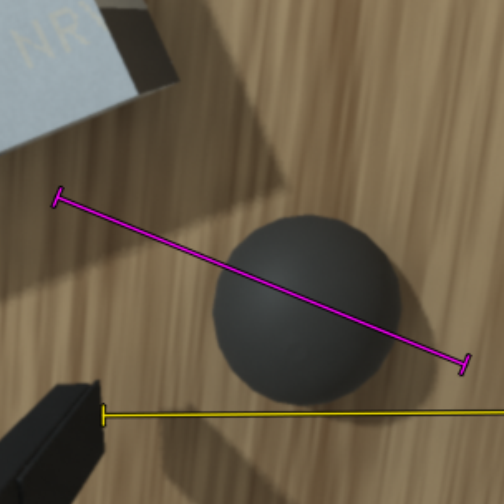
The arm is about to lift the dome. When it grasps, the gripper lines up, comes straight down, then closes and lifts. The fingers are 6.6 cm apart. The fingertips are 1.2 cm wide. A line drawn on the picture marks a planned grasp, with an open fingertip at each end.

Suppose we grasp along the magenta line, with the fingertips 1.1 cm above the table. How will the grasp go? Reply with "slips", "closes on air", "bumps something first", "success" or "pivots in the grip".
slips
